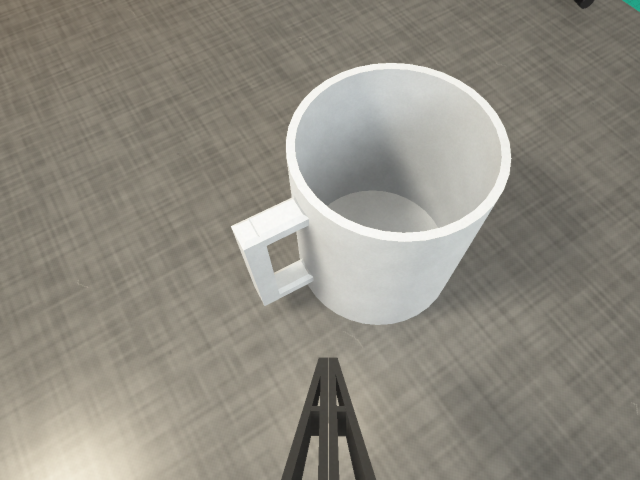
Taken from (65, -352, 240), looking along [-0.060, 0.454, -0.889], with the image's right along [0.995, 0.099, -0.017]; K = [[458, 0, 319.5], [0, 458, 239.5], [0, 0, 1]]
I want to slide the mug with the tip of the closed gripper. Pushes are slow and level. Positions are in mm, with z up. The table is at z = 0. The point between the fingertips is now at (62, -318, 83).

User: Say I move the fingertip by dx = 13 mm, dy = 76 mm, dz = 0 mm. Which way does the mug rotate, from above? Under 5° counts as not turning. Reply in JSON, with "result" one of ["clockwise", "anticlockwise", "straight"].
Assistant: {"result": "straight"}

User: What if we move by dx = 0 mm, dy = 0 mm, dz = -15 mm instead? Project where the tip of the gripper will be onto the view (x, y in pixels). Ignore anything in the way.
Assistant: (328, 372)

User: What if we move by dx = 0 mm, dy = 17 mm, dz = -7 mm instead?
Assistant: (332, 319)
